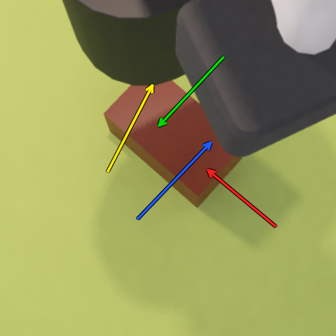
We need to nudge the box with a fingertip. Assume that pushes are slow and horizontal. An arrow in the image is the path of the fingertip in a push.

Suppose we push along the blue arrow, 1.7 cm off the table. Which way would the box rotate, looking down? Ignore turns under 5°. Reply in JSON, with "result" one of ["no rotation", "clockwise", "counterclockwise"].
{"result": "counterclockwise"}
